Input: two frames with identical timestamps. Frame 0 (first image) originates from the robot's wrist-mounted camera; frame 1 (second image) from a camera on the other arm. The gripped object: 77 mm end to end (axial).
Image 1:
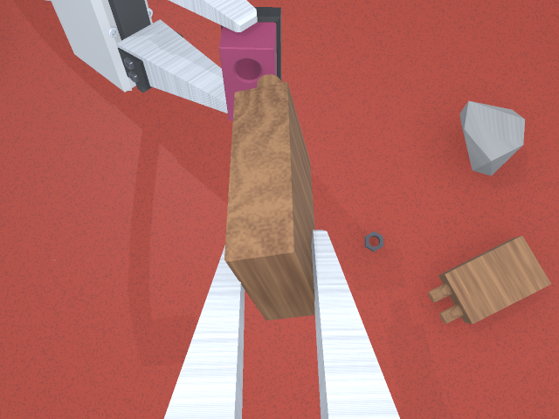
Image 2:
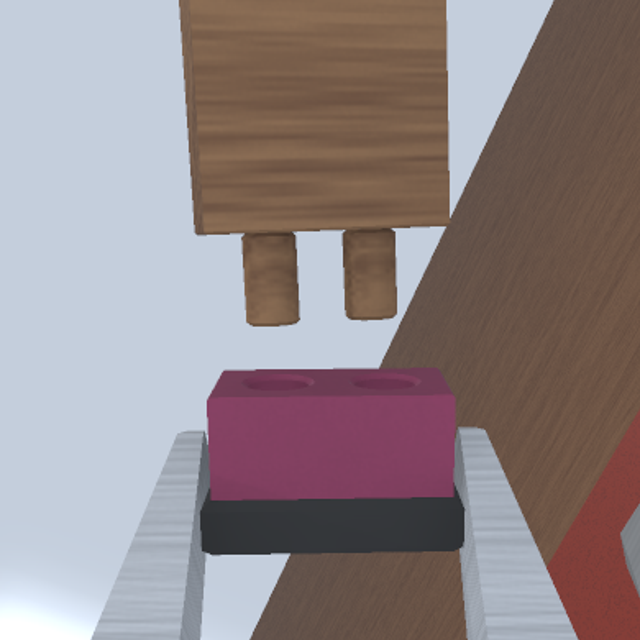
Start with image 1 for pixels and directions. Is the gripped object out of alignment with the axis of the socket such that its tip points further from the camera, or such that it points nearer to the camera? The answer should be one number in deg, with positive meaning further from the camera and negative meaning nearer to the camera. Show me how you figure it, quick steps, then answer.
Tip at (275, 100)
50 mm back along its center line: (276, 210)
If it were straight, that would be at (267, 213)
The difference has a component of 3.4 px nearer to the camera
At about 1.84 px/mm, that's 3.4 / 1.84 = 1.8 mm
Its tail end leans asin(1.8 / 50) = 2° that way, so its tip points further from the camera
Answer: +2
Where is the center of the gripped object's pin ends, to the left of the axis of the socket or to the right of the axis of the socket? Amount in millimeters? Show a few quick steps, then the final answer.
Tip at (275, 100), socket at (249, 88)
Gap along the axis ≈ 7.8 mm
Pushed straight in, it lands at (276, 86)
Its miss has a component of 26.4 px to the right
Scale that way ≈ 2.66 px/mm
Offset = 26.4 / 2.66 = 9.9 mm
Answer: right, 9.9 mm
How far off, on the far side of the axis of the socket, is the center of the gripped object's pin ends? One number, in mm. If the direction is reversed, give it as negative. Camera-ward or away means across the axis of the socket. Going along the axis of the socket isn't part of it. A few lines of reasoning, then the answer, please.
Image 1: tip at (275, 100), socket at (249, 88)
Image 2: tip at (323, 321), socket at (331, 381)
Let g be the gap along the axis, d the offset away from image 1's camera, and s the offset to the right in image 1
s ≈ 10.0 mm
In image 1 it looks 3.1 mm out along the axis: 0.66 g + 0.75 d - 0.03 s = 3.1
In image 2 it looks 9.9 mm out along the axis: 0.97 g - 0.03 d + 0.23 s = 9.9
Solving: g = 7.8 mm, d = -2.3 mm
Answer: -2.3
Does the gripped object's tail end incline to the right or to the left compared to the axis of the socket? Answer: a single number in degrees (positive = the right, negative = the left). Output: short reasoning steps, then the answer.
Tip at (275, 100)
50 mm back along its center line: (276, 210)
If it were straight, that would be at (267, 213)
The difference has a component of 9.3 px to the right
At about 3.28 px/mm, that's 9.3 / 3.28 = 2.8 mm
Its tail end leans asin(2.8 / 50) = 3° that way, so its tip points to the left
Answer: +3
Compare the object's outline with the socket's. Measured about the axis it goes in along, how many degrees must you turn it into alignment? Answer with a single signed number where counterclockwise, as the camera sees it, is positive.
-13 degrees
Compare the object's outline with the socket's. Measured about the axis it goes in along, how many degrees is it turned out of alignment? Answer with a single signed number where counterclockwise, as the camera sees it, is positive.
+13 degrees
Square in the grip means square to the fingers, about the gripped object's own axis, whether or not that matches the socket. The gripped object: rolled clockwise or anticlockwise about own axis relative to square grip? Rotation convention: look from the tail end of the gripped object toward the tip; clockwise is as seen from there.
anticlockwise
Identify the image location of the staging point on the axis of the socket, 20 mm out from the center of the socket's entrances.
(244, 126)
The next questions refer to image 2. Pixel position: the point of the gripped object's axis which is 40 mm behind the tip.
(312, 62)
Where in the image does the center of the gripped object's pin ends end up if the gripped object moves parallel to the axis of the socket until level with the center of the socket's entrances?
(323, 367)
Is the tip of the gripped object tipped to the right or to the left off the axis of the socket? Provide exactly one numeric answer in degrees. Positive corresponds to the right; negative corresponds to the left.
+2
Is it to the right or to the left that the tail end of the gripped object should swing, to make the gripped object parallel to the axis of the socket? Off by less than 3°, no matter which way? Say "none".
none
